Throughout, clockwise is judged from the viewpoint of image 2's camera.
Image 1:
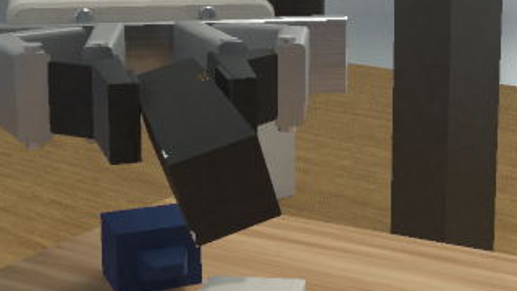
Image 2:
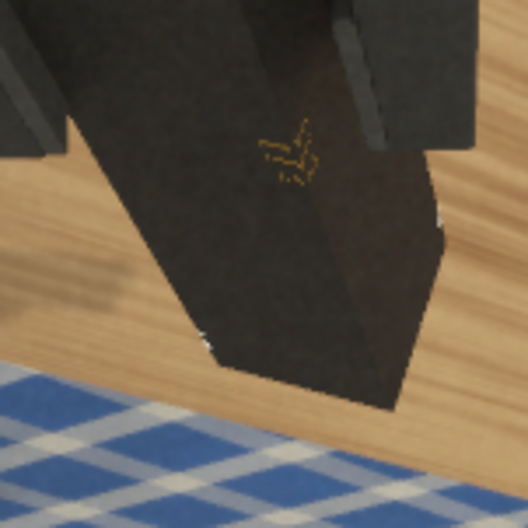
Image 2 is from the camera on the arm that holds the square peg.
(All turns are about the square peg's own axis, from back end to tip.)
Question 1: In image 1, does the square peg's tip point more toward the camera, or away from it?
Toward

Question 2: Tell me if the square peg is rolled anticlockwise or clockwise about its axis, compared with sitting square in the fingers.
Clockwise
